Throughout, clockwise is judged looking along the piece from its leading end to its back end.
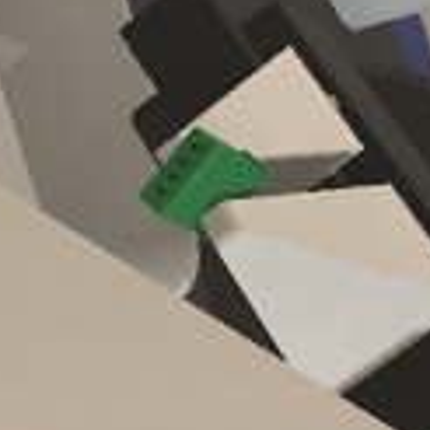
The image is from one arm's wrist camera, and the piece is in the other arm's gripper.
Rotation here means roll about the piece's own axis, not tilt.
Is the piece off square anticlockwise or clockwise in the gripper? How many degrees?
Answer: 15° anticlockwise
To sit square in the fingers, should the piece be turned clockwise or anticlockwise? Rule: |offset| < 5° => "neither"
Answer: Clockwise
